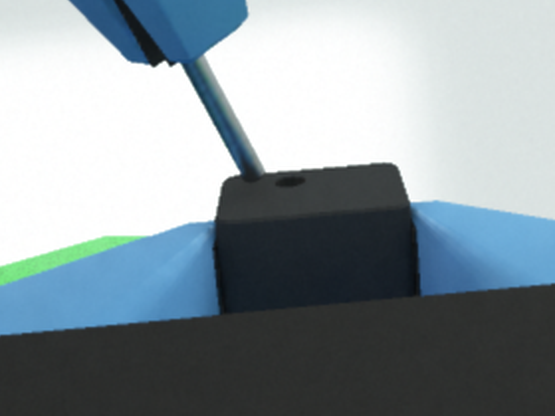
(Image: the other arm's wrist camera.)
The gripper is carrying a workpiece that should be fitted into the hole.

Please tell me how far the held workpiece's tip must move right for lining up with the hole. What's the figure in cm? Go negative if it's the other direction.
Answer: 0.56

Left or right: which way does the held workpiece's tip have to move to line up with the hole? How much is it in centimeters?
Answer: 0.56 cm right

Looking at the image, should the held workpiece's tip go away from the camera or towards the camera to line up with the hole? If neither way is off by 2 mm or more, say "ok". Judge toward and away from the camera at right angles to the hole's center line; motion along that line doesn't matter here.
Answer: ok

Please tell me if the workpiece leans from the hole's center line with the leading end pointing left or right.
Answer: Right

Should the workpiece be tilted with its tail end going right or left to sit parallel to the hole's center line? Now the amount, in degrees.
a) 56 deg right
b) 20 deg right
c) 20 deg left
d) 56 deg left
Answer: b

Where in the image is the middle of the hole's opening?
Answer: (289, 181)

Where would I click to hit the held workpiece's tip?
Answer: (256, 177)

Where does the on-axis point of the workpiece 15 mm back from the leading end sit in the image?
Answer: (215, 103)

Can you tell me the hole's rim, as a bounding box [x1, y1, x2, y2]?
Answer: [274, 176, 304, 186]

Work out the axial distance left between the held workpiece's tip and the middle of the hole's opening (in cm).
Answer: 0.16

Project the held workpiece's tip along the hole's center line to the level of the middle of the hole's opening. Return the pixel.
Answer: (257, 186)

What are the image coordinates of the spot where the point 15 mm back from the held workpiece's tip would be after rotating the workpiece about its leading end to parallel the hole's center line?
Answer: (247, 91)

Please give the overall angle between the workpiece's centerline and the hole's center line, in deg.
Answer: 21
